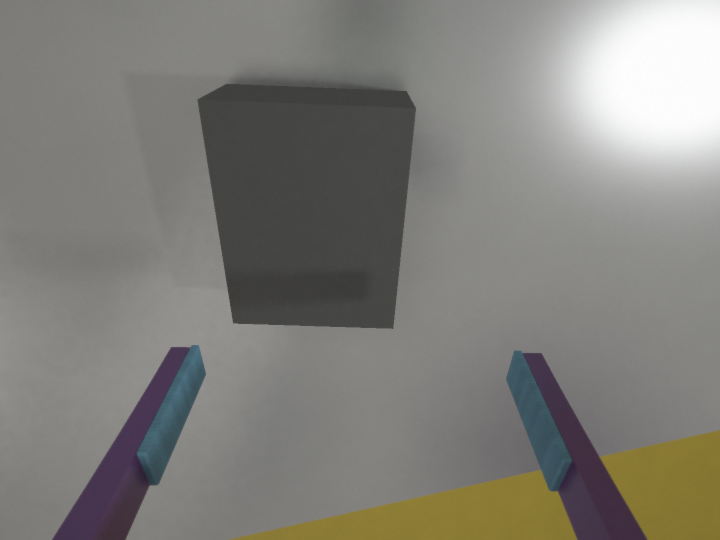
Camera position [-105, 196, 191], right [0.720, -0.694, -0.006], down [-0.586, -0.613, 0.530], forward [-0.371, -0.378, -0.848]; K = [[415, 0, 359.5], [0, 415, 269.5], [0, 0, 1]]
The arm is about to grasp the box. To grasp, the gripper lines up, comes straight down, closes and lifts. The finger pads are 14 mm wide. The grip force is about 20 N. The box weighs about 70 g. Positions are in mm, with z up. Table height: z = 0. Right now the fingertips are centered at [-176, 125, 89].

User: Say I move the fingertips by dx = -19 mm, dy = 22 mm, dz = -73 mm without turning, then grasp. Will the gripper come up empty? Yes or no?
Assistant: No

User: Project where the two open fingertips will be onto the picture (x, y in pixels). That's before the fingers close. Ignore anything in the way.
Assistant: [191, 247] and [405, 251]

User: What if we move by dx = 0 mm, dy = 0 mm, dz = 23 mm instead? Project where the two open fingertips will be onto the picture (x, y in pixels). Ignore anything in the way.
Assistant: [176, 417] and [533, 422]

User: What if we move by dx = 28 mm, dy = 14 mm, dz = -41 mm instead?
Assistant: [250, 226] and [519, 231]

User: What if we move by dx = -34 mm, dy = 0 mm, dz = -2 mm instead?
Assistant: [151, 401] and [428, 406]

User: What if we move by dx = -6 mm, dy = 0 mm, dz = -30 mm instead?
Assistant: [219, 313] and [475, 317]

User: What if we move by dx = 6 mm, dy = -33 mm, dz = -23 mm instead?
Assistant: [297, 354] and [549, 358]

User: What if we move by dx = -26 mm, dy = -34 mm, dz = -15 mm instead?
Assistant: [245, 408] and [490, 412]

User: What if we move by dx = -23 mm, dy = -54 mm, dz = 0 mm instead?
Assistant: [282, 458] and [536, 462]

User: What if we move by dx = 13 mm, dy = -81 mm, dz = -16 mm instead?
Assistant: [390, 418] and [628, 422]
